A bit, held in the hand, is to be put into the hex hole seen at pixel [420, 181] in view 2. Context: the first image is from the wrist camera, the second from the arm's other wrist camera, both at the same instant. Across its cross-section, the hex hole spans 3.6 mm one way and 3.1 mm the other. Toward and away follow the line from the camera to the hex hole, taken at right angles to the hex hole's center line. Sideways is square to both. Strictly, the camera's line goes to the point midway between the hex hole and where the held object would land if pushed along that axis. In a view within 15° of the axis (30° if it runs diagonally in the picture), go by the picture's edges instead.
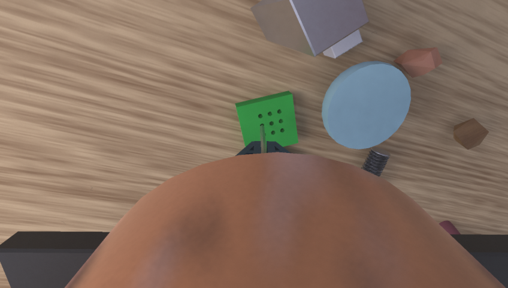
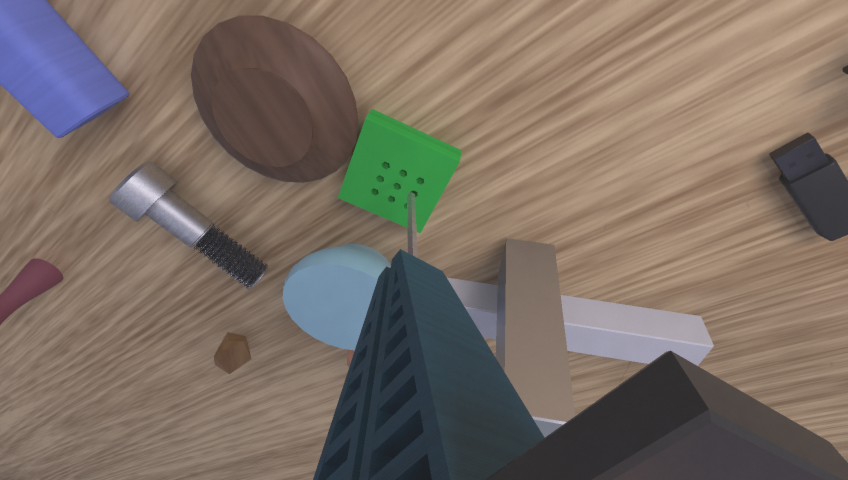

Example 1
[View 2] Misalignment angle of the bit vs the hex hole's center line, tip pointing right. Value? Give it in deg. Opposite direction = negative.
-9

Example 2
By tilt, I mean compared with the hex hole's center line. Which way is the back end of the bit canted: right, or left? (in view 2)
It's canted right.

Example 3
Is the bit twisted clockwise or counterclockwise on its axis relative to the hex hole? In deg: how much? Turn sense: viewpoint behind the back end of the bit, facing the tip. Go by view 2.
Unclear from this view: probably between 17° clockwise and 17° counterclockwise. I'd look again from closer, or from another side.

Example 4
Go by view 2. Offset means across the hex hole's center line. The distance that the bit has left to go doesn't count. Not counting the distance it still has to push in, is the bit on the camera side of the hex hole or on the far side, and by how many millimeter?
On the camera side, 2.3 mm.

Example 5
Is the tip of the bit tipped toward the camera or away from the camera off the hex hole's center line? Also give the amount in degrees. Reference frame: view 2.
away, 8°

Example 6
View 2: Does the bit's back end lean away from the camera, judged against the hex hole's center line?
no
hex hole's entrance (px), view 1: (260, 116)
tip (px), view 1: (262, 127)
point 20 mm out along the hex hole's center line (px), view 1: (266, 126)
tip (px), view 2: (411, 195)
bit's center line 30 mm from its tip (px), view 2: (412, 242)
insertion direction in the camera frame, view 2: [0.15, -0.63, 0.76]
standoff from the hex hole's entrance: 14.9 mm
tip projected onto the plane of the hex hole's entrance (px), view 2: (417, 174)
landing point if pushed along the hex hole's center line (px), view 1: (257, 119)

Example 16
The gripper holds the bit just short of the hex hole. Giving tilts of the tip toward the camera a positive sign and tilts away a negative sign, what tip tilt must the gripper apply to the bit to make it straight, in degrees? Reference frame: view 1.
+10°

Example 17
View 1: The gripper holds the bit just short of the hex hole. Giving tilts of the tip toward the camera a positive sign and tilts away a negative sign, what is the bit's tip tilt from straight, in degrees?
-10°
